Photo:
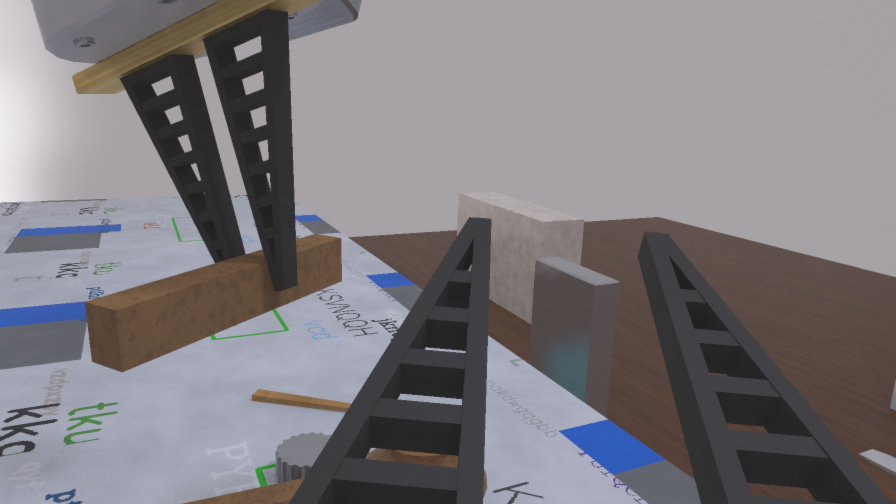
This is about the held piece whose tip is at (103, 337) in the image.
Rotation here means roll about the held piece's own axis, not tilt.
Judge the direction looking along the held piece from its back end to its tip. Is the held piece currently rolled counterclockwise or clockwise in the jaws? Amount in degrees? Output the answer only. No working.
Counterclockwise, 17°
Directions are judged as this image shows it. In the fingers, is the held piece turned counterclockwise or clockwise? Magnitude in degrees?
Clockwise, 17°
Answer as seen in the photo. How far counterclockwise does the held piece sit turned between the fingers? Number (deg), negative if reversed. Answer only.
-17
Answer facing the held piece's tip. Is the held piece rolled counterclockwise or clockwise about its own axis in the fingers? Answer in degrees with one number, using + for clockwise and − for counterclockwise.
17
